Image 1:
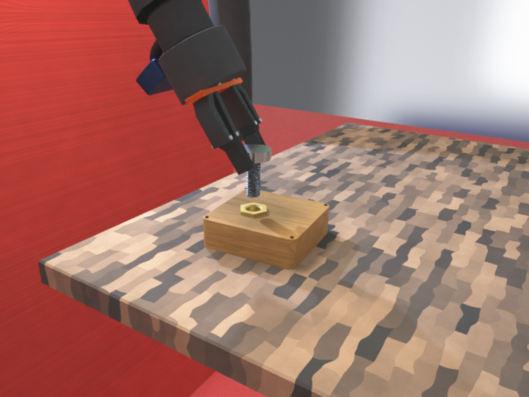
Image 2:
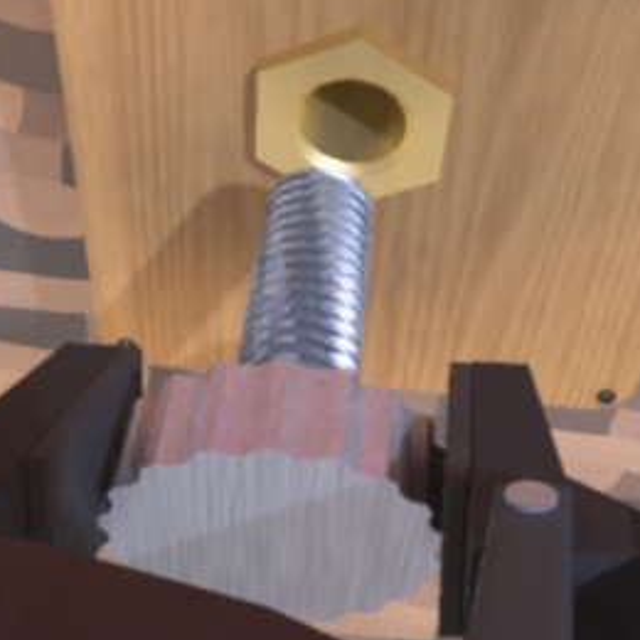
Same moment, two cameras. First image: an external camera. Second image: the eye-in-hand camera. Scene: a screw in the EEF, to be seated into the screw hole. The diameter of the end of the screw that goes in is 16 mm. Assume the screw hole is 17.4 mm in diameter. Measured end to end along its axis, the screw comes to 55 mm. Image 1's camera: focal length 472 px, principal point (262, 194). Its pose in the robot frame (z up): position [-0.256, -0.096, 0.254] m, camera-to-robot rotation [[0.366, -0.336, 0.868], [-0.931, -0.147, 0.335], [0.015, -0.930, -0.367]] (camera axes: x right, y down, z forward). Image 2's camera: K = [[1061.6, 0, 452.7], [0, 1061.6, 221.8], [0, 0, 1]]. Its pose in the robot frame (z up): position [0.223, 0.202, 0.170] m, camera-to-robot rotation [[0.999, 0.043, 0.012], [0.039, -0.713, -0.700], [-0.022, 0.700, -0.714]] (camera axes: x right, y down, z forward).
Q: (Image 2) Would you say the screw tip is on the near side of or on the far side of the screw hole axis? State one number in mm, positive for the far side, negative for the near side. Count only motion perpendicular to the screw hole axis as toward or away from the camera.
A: 1.4
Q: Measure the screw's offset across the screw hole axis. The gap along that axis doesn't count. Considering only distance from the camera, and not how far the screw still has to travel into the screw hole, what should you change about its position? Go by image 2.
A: Move it closer to the camera
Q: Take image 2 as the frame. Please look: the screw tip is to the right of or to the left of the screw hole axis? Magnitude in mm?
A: 3.0 mm left
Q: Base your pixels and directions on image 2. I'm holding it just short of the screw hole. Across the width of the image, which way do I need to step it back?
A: To the right.
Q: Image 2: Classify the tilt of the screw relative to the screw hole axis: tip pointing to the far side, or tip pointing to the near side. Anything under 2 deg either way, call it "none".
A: none
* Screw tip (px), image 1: (253, 195)
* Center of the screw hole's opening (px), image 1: (253, 208)
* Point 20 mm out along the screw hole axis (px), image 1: (253, 191)
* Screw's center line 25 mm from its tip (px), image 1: (253, 174)
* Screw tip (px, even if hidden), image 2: (320, 204)
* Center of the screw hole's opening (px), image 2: (351, 129)
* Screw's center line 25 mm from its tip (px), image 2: (302, 334)
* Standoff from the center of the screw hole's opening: 16.6 mm
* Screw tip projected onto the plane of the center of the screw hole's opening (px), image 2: (332, 132)
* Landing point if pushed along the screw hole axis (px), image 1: (253, 209)
